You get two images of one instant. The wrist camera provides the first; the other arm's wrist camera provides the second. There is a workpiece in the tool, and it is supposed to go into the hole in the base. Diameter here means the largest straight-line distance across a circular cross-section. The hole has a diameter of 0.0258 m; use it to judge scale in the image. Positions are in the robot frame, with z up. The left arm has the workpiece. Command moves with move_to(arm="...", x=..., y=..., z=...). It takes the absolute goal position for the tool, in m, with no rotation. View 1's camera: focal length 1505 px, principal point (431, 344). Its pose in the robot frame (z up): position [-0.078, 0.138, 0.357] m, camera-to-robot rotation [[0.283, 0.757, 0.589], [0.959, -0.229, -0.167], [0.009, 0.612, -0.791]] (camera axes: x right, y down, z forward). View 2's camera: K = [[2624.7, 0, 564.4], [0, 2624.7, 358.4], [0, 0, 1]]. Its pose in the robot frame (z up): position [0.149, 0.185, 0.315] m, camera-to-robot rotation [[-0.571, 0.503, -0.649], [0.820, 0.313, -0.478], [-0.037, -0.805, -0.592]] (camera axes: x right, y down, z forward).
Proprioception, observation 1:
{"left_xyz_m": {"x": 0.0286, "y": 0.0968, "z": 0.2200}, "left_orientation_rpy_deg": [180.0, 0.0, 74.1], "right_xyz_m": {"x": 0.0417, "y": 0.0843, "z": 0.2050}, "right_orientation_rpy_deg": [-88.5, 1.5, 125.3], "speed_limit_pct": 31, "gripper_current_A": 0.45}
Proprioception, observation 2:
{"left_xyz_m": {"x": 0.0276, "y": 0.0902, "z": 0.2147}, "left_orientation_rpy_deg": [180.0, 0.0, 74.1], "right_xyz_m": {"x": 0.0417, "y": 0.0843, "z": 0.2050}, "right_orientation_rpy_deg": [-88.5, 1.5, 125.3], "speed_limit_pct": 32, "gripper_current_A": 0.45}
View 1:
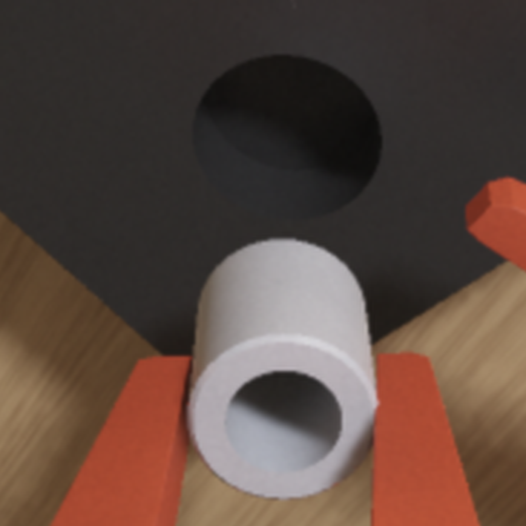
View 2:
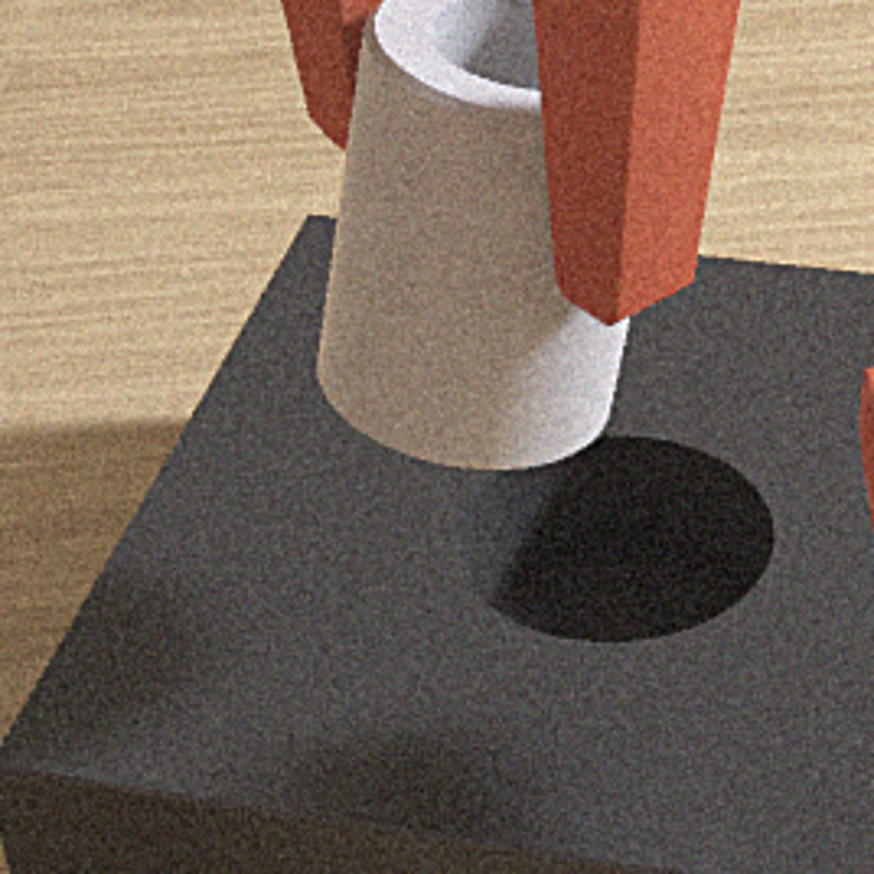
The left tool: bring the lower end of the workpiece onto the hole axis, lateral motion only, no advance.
move_to(arm="left", x=0.0147, y=0.0940, z=0.2147)
